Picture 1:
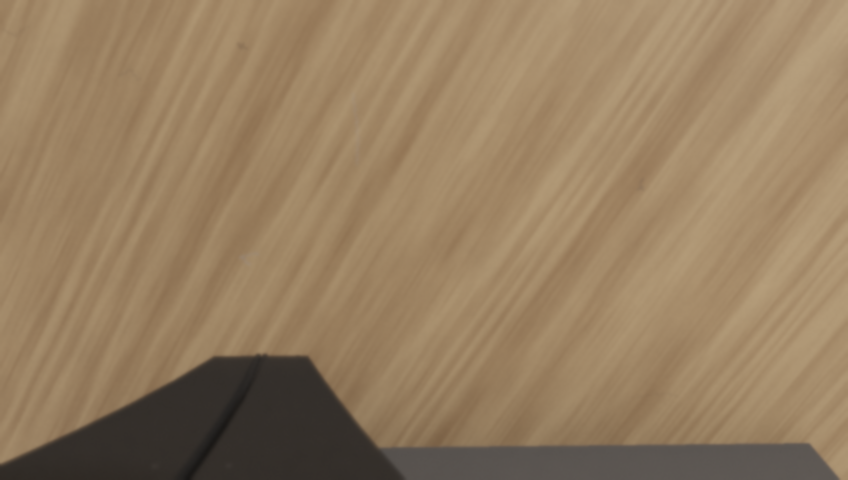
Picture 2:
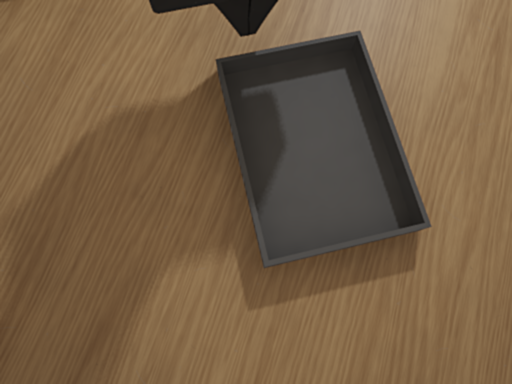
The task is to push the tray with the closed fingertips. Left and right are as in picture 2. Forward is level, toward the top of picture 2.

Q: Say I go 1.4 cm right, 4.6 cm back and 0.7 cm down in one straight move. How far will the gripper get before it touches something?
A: About 2.2 cm
